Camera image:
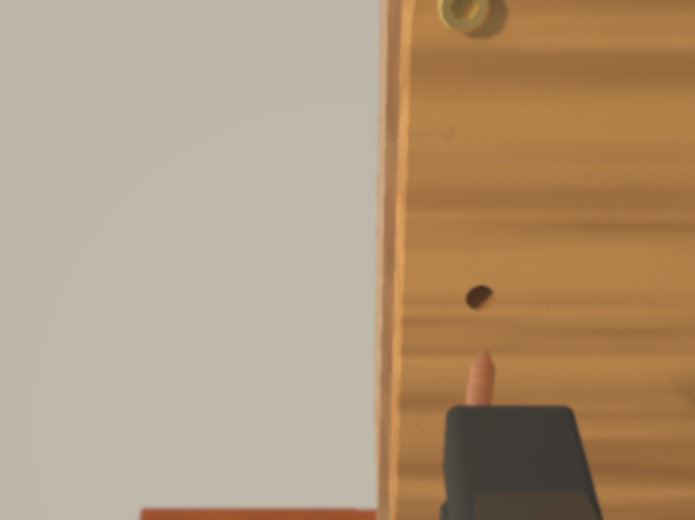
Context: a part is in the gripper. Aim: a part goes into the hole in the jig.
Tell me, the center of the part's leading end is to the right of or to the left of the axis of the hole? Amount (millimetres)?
Left, 0.5 mm
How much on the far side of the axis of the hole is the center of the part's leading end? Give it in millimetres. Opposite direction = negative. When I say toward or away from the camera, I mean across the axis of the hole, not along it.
-4.4
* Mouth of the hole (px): (480, 298)
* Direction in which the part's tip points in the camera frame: [0.16, -0.58, 0.80]
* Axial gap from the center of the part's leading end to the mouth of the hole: 18.4 mm
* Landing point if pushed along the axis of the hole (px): (470, 266)
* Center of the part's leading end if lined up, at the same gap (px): (496, 383)
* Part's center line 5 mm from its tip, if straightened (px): (490, 375)
